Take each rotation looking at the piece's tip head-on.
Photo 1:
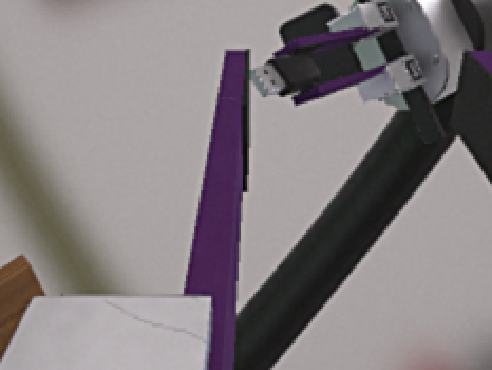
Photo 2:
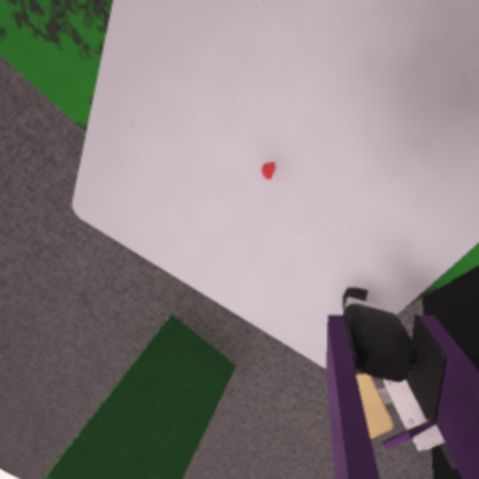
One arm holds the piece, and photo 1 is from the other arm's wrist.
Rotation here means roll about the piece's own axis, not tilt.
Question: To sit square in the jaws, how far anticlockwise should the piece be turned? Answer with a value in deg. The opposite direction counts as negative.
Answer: -15.7
